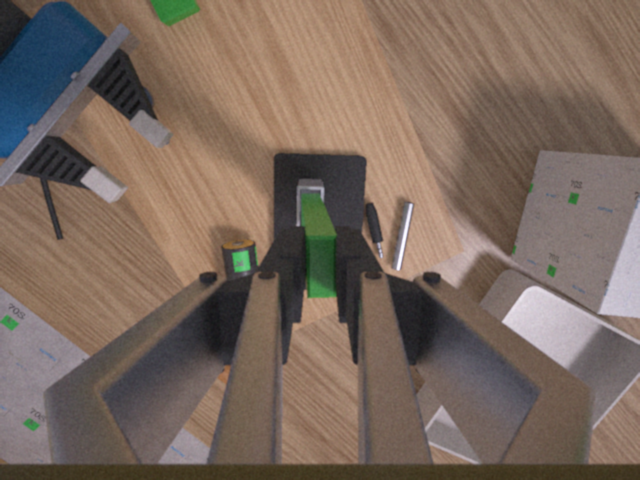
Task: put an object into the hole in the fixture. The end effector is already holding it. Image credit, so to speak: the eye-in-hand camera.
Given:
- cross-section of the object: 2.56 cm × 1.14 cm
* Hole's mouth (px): [310, 210]
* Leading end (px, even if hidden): [310, 213]
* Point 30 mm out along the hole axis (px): [310, 220]
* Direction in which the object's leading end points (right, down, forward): [-0.07, -0.28, 0.96]
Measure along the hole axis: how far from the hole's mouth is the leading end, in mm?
Hard to tell from nearly end-on: about 0 to 16 mm. A side view would settle it.
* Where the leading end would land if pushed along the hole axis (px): [310, 210]
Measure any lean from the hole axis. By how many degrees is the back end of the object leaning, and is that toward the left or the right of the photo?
2°, toward the right.
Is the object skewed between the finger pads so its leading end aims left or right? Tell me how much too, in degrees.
4° left
